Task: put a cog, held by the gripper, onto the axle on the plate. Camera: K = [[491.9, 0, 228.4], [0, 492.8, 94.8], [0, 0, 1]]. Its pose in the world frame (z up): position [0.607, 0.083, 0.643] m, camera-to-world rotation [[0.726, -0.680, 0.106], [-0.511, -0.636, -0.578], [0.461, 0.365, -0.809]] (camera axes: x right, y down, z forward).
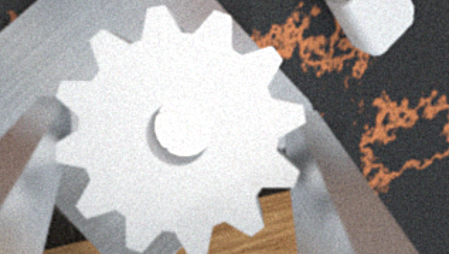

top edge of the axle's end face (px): [169, 112]

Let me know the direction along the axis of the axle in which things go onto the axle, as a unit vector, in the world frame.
[0.00, -0.56, -0.83]

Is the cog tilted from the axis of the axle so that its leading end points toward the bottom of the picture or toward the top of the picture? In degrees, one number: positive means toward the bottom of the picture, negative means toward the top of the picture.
-6

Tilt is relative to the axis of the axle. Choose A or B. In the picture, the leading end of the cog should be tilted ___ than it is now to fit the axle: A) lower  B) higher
A
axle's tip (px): [169, 129]
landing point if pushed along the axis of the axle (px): [184, 125]

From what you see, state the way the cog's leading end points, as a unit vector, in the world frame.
[0.17, -0.55, -0.82]

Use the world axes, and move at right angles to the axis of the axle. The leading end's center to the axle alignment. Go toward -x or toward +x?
-x

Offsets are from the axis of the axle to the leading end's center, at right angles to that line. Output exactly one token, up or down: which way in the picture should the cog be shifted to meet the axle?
down

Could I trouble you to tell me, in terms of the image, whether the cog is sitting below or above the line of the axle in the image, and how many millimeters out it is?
Above, 1.0 mm
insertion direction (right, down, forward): [-0.10, 0.05, 0.99]
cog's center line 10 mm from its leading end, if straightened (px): [185, 126]
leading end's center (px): [185, 126]

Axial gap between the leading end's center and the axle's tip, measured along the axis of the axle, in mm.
Can't tell exactly from nearly end-on: roughly 11 to 24 mm. A side view would help.

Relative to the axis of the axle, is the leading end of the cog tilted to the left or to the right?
right
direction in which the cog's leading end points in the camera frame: [0.03, -0.06, 1.00]
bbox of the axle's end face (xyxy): [152, 112, 186, 146]
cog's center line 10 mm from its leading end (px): [179, 132]
